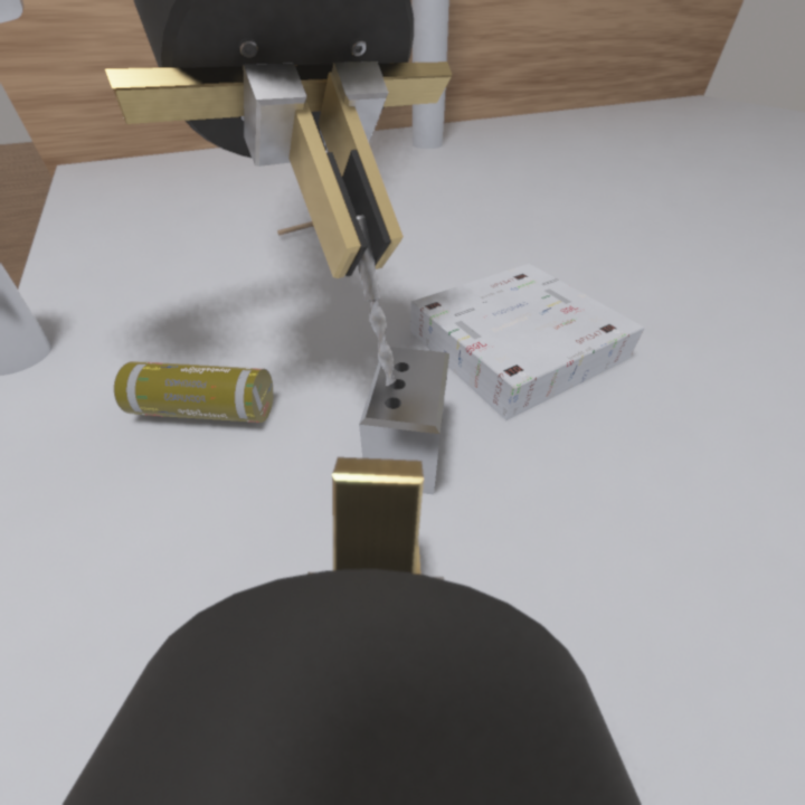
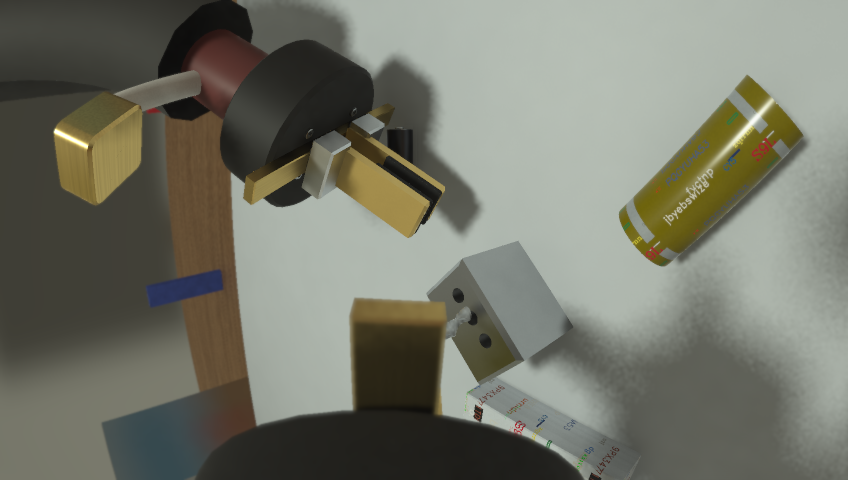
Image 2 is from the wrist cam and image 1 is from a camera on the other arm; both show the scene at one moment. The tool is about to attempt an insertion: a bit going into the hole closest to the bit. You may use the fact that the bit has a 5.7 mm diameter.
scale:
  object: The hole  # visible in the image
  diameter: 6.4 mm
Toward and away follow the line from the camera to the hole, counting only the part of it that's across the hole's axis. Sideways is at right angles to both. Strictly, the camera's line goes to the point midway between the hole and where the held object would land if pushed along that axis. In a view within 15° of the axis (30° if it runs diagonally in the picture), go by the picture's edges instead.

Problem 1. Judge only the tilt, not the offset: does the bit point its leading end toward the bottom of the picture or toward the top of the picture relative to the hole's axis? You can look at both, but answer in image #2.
Up

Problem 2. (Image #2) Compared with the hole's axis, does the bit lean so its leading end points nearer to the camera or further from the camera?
Further

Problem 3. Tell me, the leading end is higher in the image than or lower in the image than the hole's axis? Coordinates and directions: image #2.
Higher

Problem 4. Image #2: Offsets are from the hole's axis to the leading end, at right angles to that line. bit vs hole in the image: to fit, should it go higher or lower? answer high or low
low

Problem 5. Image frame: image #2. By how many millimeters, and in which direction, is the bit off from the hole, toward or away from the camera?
2.1 mm toward the camera

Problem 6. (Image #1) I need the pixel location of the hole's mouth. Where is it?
(397, 384)

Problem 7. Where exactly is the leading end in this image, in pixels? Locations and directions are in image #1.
(390, 382)

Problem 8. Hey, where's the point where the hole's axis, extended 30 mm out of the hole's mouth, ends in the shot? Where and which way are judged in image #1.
(397, 318)

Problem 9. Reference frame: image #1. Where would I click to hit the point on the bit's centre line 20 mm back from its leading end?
(380, 333)

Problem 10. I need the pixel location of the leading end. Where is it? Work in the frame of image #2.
(468, 312)

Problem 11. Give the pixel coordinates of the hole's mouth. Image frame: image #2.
(471, 318)

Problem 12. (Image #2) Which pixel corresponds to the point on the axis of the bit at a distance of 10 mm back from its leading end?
(457, 323)

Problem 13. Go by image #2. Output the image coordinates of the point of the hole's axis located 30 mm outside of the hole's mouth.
(415, 343)

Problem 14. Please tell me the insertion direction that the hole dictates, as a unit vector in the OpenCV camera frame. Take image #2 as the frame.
[0.73, -0.18, 0.66]

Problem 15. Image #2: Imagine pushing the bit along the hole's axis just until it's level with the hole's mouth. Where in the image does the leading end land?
(472, 310)

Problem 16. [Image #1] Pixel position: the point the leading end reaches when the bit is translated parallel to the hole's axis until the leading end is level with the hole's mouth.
(390, 387)

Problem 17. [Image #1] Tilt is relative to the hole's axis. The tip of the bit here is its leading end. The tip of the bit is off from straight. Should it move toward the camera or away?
away
